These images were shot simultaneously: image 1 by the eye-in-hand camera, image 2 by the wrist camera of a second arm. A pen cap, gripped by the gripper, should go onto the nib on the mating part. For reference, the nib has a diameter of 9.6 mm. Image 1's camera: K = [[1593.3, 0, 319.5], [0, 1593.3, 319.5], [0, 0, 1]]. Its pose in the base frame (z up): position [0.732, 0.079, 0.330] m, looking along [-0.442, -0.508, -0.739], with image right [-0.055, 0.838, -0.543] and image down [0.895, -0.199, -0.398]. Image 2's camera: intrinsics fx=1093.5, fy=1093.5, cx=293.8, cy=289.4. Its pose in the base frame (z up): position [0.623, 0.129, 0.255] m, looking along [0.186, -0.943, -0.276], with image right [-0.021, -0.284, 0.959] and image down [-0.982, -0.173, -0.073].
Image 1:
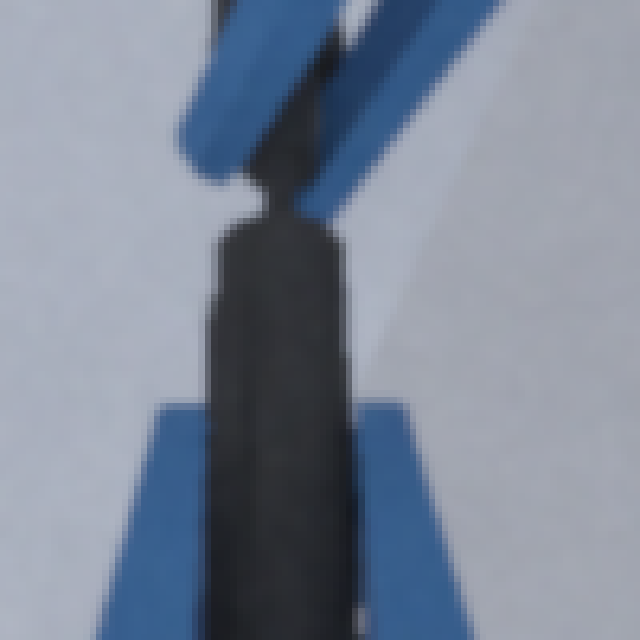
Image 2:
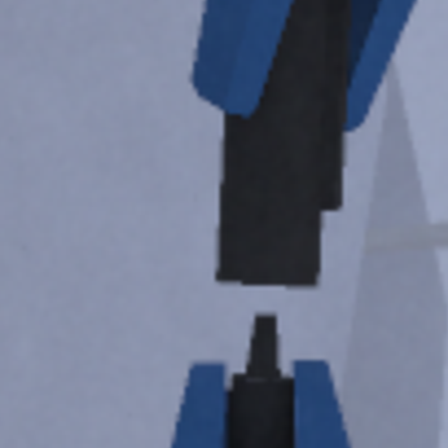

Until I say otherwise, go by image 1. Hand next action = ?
It's lined up and straight, so push it straight on.
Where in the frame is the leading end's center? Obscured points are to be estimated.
(279, 252)
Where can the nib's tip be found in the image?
(279, 224)
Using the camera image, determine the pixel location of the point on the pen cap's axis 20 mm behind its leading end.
(281, 408)
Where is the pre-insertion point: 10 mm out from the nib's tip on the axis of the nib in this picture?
(280, 297)
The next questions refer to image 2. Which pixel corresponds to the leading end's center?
(267, 284)
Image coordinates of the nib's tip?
(265, 314)
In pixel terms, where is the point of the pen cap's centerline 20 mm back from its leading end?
(274, 135)
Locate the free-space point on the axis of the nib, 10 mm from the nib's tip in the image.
(269, 239)
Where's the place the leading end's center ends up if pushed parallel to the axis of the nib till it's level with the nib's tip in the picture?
(265, 314)
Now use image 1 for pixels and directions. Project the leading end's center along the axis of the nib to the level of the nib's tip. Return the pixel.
(279, 224)
